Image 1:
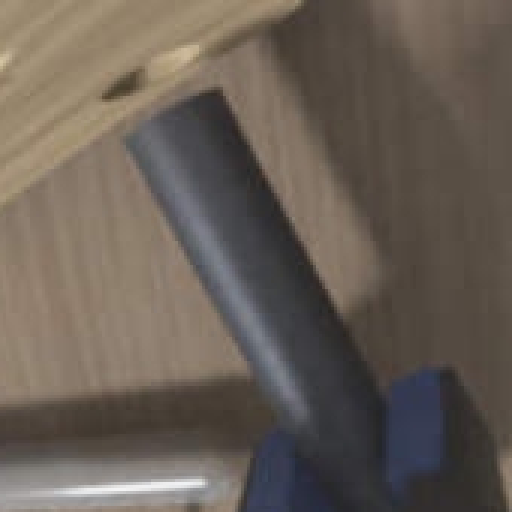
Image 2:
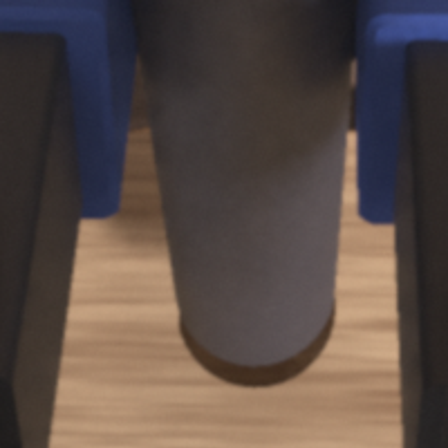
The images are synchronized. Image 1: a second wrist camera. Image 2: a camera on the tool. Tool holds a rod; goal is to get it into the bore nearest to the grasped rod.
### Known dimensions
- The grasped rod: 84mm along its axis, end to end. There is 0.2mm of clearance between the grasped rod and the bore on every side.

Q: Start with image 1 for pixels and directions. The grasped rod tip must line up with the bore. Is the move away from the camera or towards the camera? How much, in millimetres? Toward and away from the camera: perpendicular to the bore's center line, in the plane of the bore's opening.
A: 0.0 mm
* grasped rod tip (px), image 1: (172, 114)
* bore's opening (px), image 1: (150, 74)
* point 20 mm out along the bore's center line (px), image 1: (217, 200)
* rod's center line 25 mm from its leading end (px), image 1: (257, 273)
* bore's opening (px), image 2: (256, 305)
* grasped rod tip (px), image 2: (255, 283)
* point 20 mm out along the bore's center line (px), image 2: (253, 231)
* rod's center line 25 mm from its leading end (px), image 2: (251, 181)
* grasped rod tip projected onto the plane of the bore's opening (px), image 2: (255, 305)
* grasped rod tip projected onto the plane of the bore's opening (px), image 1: (150, 74)
